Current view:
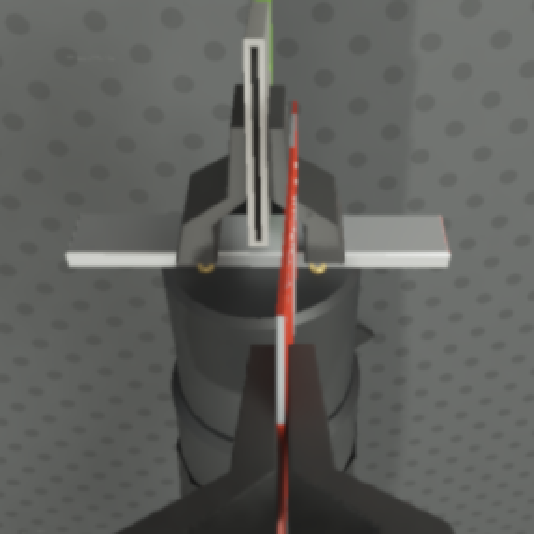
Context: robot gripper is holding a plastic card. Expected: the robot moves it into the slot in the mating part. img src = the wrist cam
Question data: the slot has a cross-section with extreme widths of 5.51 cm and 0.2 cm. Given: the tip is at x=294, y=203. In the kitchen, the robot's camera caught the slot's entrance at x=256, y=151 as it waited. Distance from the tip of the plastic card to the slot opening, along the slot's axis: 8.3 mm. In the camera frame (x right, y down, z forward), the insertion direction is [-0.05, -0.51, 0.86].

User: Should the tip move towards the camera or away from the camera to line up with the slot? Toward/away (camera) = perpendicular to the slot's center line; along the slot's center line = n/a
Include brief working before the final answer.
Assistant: Tip at x=294, y=203, slot at x=256, y=151
Gap along the axis ≈ 8.3 mm
Pushed straight in, it lands at x=294, y=187
Its miss has a component of 33.6 px away from the camera
Scale that way ≈ 3.43 px/mm
Offset = 33.6 / 3.43 = 9.8 mm
So: Towards
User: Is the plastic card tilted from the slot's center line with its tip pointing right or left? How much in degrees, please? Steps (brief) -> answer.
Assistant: Tip at x=294, y=203
50 mm back along its center line: x=288, y=321
If it were straight, that would be at x=293, y=333
The difference has a component of 6.5 px left
At about 5.22 px/mm, that's 6.5 / 5.22 = 1.2 mm
Its back end leans asin(1.2 / 50) = 1° that way, so its tip points right
So: Right, 1°
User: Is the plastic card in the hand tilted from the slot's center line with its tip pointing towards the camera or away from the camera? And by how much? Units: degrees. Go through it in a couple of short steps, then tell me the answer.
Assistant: If it were straight, the plastic card would be seen about 30° from end-on
It's seen about 27° from end-on
Its back end leans 30 - 27 = 3° towards the camera, so its tip points away from the camera
So: Away, 3°
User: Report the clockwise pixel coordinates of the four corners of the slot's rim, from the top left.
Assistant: x=249, y=46, x=258, y=47, x=262, y=241, x=254, y=241
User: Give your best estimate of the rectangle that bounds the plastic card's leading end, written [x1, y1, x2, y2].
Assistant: [292, 106, 297, 287]
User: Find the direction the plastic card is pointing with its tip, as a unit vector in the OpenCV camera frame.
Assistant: [-0.03, -0.46, 0.89]
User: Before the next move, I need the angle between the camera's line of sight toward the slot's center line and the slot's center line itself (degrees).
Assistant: 26°
